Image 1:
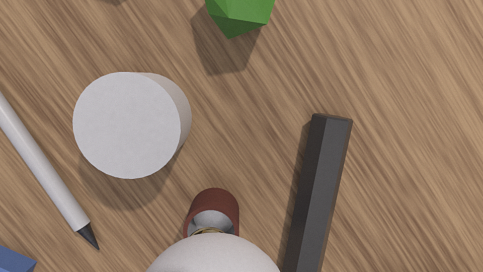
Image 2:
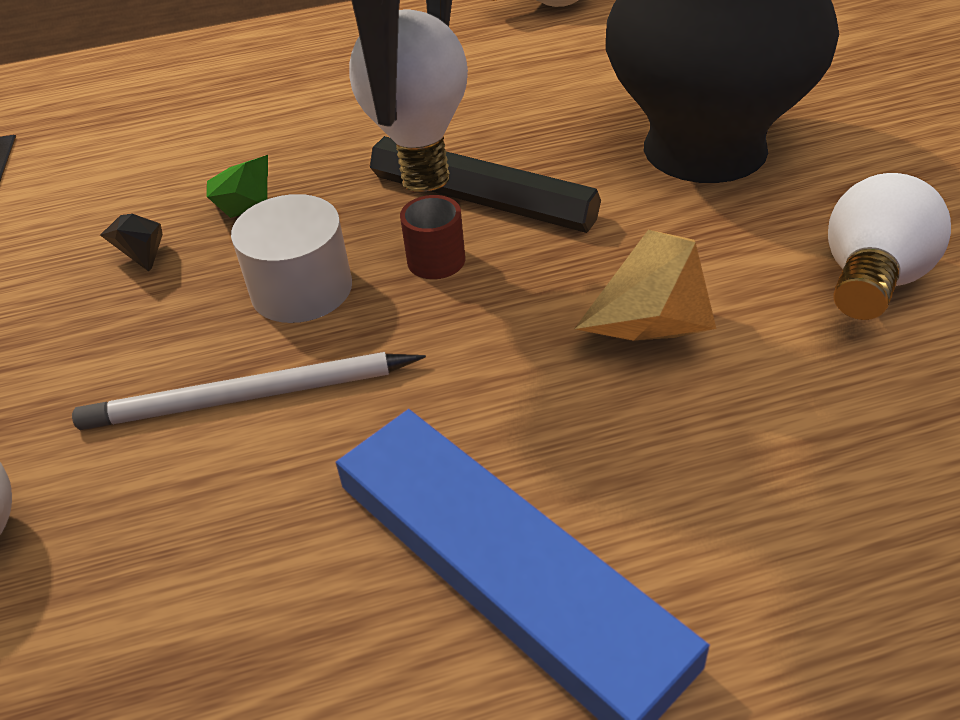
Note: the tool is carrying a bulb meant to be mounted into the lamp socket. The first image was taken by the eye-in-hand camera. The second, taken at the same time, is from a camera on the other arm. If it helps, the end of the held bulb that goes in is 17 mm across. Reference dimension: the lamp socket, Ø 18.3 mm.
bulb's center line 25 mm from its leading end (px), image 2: (415,113)
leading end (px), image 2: (426,181)
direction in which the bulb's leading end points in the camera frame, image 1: [-0.11, -0.08, 0.99]
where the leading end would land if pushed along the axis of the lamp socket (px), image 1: (211,232)
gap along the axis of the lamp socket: 13.2 mm
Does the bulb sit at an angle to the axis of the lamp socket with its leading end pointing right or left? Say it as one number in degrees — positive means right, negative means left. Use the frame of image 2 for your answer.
+2
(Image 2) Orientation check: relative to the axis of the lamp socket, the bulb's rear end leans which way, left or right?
left
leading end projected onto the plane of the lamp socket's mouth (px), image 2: (430,212)
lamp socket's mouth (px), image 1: (211,232)
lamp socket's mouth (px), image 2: (430,213)
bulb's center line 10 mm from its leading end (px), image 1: (209,261)
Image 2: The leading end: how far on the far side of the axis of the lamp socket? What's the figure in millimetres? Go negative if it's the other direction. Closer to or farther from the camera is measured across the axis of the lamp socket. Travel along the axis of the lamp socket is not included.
+0.3
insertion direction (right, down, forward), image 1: [0.00, -0.17, 0.99]
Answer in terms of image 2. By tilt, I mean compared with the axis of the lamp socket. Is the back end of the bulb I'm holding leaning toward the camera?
No.
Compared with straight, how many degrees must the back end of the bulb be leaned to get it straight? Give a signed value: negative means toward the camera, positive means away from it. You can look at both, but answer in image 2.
-8°
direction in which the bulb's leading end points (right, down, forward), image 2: [0.11, 0.79, 0.60]
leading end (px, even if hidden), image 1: (208,249)
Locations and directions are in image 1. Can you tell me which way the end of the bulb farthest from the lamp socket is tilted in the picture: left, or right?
Right
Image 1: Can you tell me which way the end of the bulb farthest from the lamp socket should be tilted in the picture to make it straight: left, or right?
Left
